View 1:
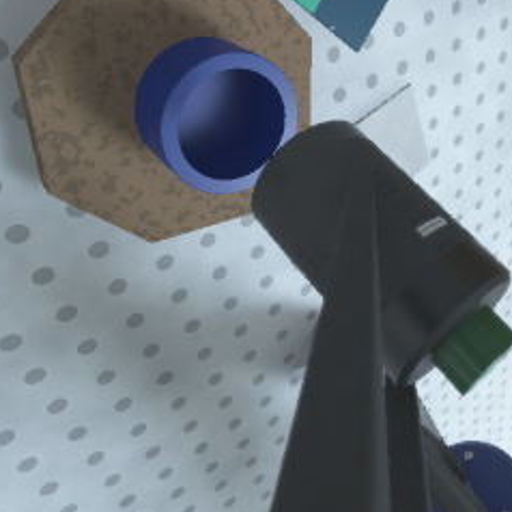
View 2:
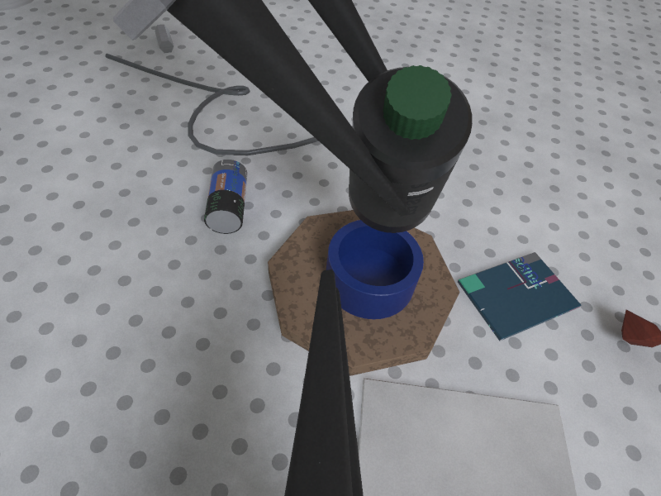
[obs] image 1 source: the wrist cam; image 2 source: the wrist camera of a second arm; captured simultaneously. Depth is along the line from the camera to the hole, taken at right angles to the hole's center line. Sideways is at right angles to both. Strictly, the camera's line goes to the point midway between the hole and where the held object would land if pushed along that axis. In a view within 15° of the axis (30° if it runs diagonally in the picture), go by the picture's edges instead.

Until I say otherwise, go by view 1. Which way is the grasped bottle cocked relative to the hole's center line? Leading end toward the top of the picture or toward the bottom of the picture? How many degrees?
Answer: up, 11 deg

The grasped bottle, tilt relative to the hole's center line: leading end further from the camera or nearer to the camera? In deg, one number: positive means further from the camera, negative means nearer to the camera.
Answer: -18
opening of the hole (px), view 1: (235, 126)
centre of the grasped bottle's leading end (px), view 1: (305, 171)
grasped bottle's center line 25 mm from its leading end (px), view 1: (354, 222)
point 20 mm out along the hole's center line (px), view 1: (260, 143)
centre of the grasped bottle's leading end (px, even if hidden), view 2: (391, 193)
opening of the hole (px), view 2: (376, 254)
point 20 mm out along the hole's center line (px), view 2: (381, 232)
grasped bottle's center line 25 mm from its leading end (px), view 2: (397, 171)
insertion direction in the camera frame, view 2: [-0.07, 0.62, 0.78]
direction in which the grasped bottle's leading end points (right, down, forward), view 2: [0.01, 0.30, 0.95]
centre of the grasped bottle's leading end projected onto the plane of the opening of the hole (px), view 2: (376, 253)
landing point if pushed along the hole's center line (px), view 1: (234, 123)
